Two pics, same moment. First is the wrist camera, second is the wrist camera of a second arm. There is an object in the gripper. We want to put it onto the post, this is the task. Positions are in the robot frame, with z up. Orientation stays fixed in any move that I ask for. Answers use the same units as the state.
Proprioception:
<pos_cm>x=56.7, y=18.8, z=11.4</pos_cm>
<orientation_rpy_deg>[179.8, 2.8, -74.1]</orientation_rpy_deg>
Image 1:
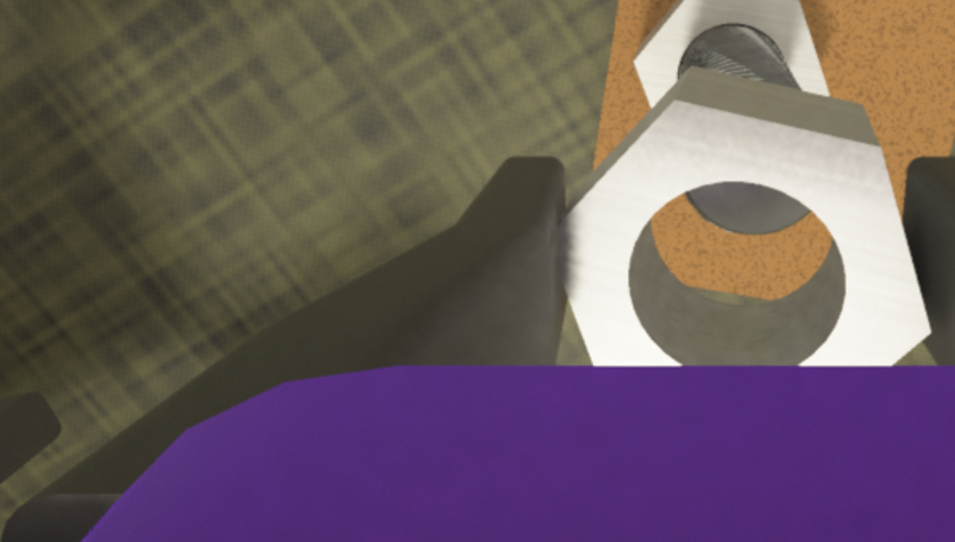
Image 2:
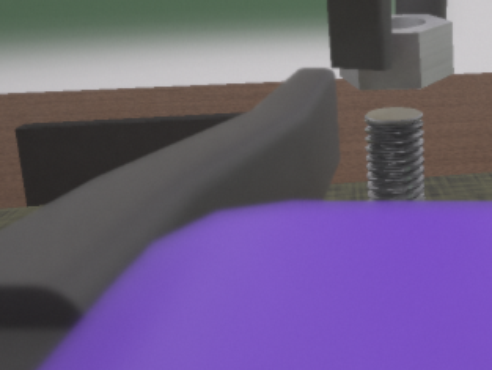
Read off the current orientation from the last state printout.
[179.8, 2.8, -74.1]
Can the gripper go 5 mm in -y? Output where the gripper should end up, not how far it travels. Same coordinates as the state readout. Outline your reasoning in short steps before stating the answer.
Now at x=56.7, y=18.8, z=11.4
Move by x=0.0, y=-0.5, z=0.0
x: 56.7 + 0.0 = 56.7
y: 18.8 - 0.5 = 18.3
z: 11.4 + 0.0 = 11.4
Answer: x=56.7, y=18.3, z=11.4
